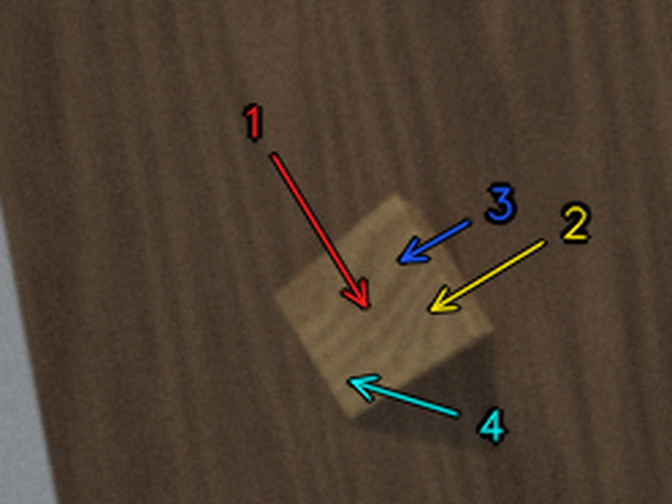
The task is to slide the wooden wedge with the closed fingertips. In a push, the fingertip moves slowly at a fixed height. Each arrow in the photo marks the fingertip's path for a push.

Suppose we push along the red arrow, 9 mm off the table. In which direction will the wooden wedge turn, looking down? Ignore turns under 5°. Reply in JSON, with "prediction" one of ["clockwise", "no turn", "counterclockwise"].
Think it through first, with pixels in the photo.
The push goes from [273, 155] to [365, 305].
In the photo, it goes mostly down.
The center of mass is at [397, 301].
The push's line passes left of the center of mass.
Pushing down, left of the center of mass, turns it counterclockwise.
Answer: {"prediction": "counterclockwise"}
